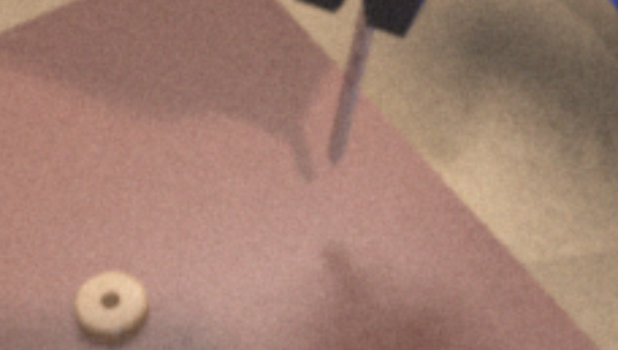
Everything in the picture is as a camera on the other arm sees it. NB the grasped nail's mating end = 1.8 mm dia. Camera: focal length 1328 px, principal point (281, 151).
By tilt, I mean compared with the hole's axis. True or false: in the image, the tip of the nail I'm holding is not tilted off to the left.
False
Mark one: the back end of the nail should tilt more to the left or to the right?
left
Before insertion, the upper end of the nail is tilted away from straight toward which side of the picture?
Right
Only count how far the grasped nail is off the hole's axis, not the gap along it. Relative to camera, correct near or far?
Near
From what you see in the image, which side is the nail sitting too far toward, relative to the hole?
The right
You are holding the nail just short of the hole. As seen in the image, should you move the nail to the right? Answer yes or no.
No
